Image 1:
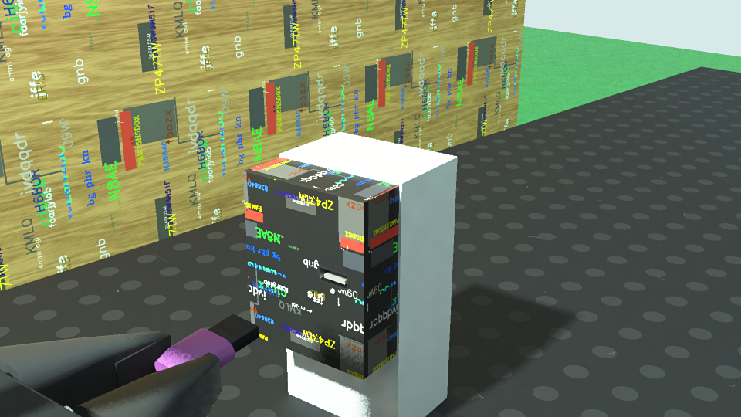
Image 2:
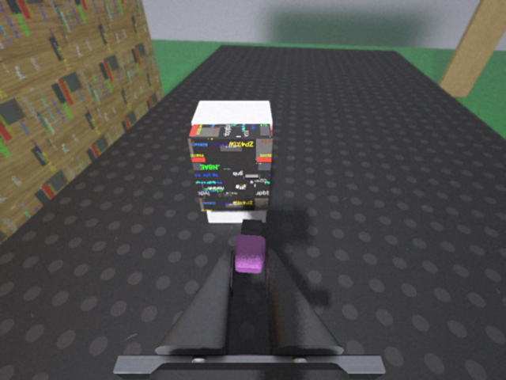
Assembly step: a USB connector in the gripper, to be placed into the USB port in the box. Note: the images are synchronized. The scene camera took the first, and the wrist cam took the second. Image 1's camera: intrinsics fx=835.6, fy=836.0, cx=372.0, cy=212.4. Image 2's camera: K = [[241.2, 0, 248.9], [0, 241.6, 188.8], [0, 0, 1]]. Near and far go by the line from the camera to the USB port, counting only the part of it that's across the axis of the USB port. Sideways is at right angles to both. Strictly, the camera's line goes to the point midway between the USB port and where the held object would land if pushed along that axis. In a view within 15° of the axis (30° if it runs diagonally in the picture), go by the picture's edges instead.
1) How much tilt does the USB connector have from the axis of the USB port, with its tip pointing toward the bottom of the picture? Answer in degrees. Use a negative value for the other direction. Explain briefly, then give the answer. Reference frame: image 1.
Tip at [246, 325]
20 mm back along its center line: [197, 355]
If it were straight, that would be at [200, 351]
The difference has a component of 2.8 px toward the bottom of the picture
At about 3.3 px/mm, that's 2.8 / 3.3 = 0.8 mm
Its back end leans asin(0.8 / 20) = 2° that way, so its tip points toward the top of the picture
Answer: -2
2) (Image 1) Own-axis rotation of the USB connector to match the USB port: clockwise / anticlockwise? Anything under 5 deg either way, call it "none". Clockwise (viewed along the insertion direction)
none
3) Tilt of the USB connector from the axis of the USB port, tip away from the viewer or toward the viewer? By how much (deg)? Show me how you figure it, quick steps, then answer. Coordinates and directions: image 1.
Tip at [246, 325]
20 mm back along its center line: [197, 355]
If it were straight, that would be at [200, 351]
The difference has a component of 4.9 px away from the viewer
At about 1.92 px/mm, that's 4.9 / 1.92 = 2.6 mm
Its back end leans asin(2.6 / 20) = 7° that way, so its tip points toward the viewer
Answer: Toward, 7 deg
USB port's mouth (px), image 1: [332, 277]
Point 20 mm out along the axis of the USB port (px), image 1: [296, 298]
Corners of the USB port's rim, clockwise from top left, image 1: [319, 267], [346, 276], [346, 288], [319, 279]
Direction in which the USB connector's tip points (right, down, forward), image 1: [0.64, -0.38, 0.67]
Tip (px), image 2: [252, 221]
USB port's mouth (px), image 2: [251, 176]
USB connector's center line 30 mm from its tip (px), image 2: [248, 268]
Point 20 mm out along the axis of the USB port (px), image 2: [251, 194]
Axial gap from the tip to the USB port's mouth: 44.4 mm
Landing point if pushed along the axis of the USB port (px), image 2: [251, 175]
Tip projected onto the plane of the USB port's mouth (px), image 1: [332, 276]
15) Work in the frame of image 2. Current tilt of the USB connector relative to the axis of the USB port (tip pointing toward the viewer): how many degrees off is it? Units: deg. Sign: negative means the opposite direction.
6
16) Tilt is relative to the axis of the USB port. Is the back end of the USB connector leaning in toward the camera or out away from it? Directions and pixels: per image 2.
away
